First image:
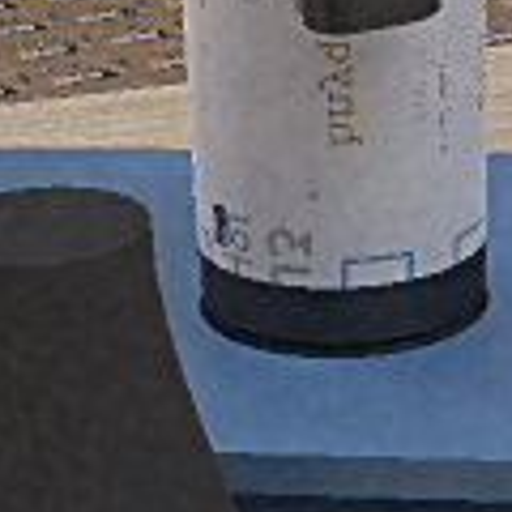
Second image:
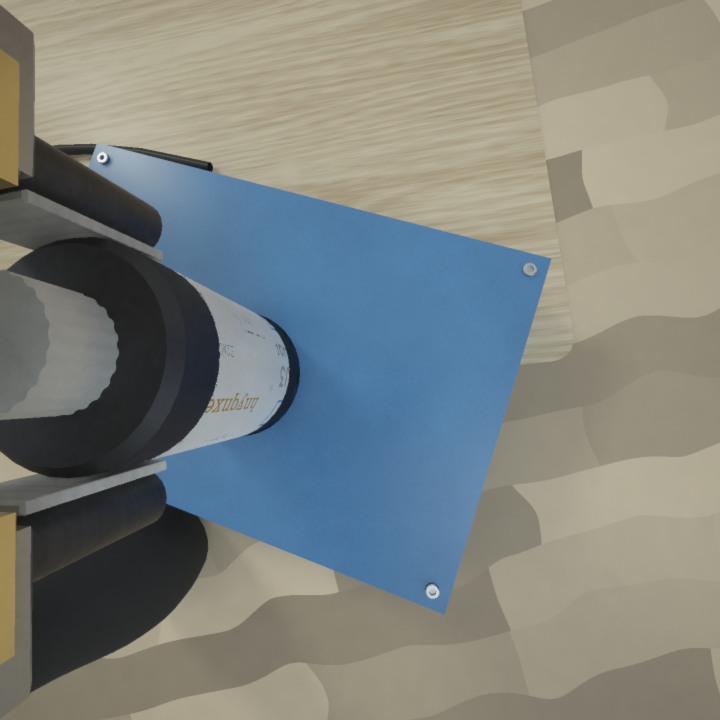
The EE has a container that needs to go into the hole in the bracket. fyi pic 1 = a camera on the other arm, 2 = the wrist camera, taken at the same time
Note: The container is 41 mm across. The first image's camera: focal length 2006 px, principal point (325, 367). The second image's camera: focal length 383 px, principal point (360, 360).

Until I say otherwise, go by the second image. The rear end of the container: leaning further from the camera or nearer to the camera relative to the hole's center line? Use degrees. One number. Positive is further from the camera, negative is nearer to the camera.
0.0
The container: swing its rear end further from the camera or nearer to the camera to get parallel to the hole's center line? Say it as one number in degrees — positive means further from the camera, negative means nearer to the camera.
0.0
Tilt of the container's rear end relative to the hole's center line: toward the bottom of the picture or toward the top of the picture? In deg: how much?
0.0°
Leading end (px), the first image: (344, 296)
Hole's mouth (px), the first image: (344, 297)
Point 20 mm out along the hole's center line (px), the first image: (339, 166)
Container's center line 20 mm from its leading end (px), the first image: (340, 165)
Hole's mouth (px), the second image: (239, 373)
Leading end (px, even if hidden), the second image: (239, 373)
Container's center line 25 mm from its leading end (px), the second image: (199, 369)
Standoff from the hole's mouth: 0.2 mm
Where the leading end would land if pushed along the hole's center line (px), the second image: (239, 373)
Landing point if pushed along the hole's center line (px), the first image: (344, 297)
